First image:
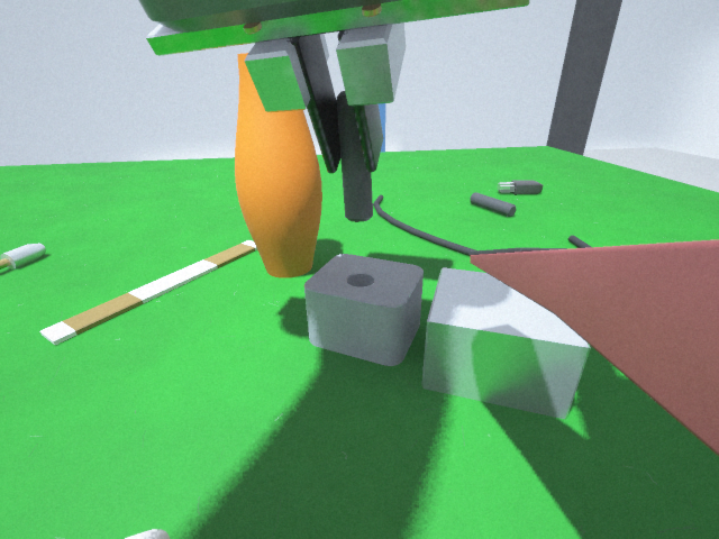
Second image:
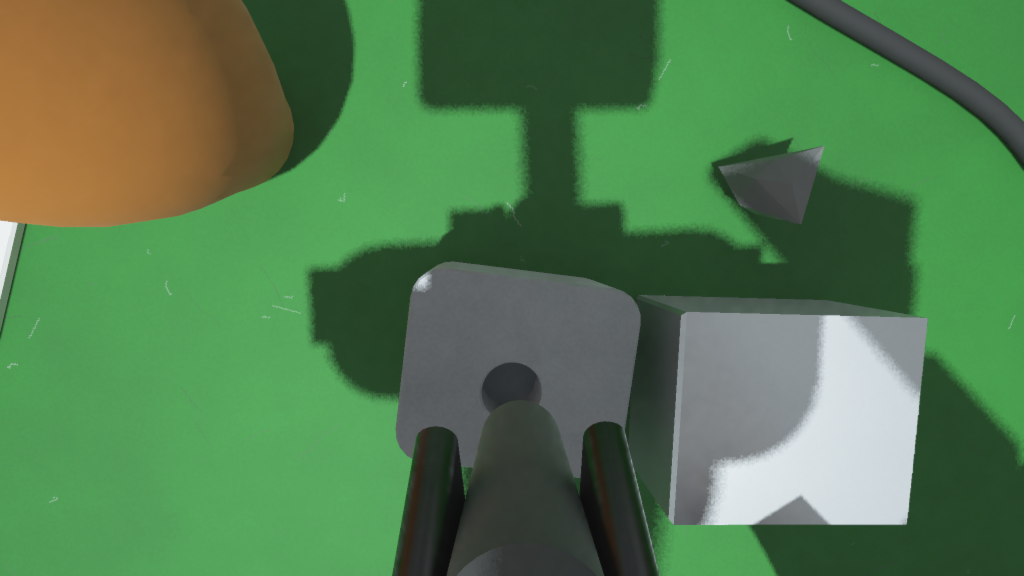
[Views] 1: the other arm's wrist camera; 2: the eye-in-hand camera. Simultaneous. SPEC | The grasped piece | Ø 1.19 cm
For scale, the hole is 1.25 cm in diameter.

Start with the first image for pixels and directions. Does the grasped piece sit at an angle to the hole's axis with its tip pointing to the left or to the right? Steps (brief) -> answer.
Tip at (359, 219)
30 mm back along its center line: (354, 144)
If it were straight, that would be at (358, 145)
The difference has a component of 3.1 px to the left
At about 2.57 px/mm, that's 3.1 / 2.57 = 1.2 mm
Its back end leans asin(1.2 / 30) = 2° that way, so its tip points to the right
=> Right
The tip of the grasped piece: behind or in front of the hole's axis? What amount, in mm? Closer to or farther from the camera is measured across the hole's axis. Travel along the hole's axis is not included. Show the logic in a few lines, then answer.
The first image: tip at (359, 219), hole at (360, 279)
The second image: tip at (520, 436), hole at (512, 392)
Let g be the gap along the axis, d the offset away from the first image's camera, and s the offset to the right in the first image
s ≈ -0.1 mm
In the first image it looks 25.3 mm out along the axis: 0.88 g + 0.48 d = 25.3
In the second image it looks 6.7 mm out along the axis: 0.29 g - 0.96 d - 0.07 s = 6.7
Solving: g = 27.9 mm, d = 1.5 mm
=> Behind, 1.5 mm
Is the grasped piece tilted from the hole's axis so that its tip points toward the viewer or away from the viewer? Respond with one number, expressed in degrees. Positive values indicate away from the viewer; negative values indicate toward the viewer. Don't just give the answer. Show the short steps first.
If it were straight, the grasped piece would be seen about 71° from end-on
It's seen about 77° from end-on
Its back end leans 77 - 71 = 6° away from the viewer, so its tip points toward the viewer
=> -6
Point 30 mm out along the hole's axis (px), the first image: (359, 216)
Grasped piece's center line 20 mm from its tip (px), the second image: (521, 483)
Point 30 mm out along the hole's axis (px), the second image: (524, 449)
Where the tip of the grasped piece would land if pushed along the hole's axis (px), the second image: (509, 386)
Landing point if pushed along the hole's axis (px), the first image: (360, 278)
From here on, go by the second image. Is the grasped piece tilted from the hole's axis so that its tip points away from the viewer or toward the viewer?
Away
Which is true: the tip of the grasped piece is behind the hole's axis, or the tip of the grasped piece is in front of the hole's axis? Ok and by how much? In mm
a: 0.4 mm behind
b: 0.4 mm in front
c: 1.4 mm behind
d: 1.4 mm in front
d
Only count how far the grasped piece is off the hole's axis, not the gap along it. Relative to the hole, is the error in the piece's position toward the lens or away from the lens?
Toward the lens
